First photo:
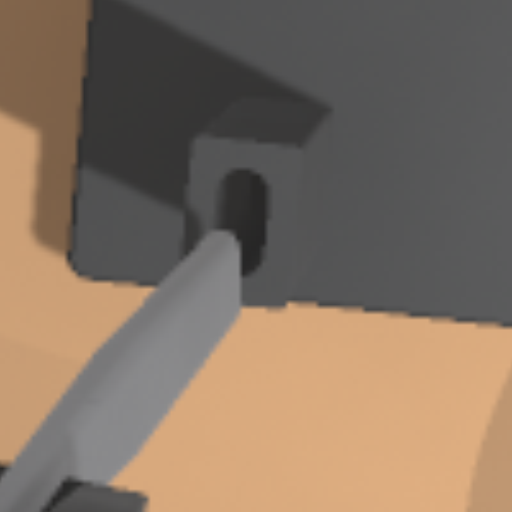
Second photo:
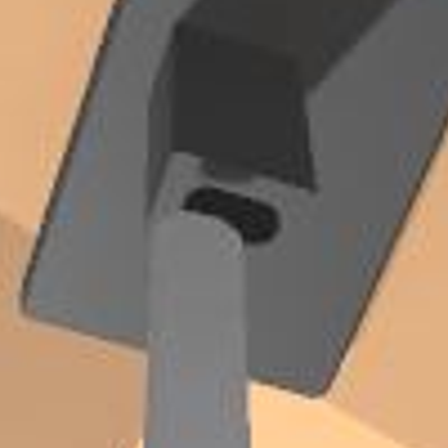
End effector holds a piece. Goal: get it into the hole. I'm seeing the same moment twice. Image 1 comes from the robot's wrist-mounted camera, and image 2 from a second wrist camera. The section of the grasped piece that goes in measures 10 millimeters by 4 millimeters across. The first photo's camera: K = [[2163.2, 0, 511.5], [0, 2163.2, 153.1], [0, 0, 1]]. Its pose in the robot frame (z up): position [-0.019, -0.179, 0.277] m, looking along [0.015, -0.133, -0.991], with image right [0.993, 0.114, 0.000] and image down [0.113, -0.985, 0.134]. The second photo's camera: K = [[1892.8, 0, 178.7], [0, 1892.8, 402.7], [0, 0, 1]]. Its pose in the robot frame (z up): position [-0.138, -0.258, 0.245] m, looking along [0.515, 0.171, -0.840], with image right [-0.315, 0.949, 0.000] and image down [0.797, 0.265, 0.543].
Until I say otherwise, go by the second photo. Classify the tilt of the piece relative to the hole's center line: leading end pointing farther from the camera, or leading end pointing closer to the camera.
Farther
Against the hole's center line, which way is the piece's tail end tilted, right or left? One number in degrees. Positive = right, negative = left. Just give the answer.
0
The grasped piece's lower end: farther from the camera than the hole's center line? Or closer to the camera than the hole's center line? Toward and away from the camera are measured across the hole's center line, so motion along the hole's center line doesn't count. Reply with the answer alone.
Closer
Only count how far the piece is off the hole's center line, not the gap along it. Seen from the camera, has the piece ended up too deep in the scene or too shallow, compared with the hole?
Too shallow
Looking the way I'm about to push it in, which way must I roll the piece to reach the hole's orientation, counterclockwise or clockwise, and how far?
Clockwise, 8°.
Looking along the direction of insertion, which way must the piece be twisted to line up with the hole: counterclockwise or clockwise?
clockwise
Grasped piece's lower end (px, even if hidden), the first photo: (228, 269)
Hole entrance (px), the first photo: (240, 223)
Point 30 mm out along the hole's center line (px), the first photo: (200, 276)
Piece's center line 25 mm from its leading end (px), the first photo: (182, 324)
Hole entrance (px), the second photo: (231, 216)
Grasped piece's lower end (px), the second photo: (198, 223)
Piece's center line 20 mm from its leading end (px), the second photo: (197, 303)
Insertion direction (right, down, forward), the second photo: [0.00, -0.54, 0.84]
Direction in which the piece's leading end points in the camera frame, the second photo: [0.01, -0.50, 0.86]
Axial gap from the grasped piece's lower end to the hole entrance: 4.8 mm
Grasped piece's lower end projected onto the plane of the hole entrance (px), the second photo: (197, 204)
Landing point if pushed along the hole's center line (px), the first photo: (234, 261)
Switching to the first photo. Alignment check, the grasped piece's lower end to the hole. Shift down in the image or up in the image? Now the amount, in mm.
4.1 mm up
